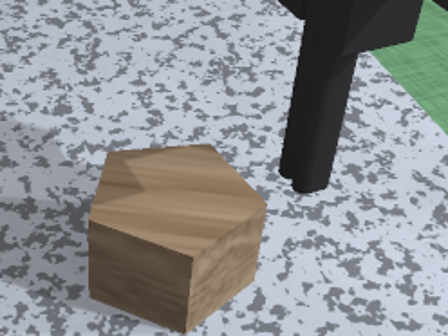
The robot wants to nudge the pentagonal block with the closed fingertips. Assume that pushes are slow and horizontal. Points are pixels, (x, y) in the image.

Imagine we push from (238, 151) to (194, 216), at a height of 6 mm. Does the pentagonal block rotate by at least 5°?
No
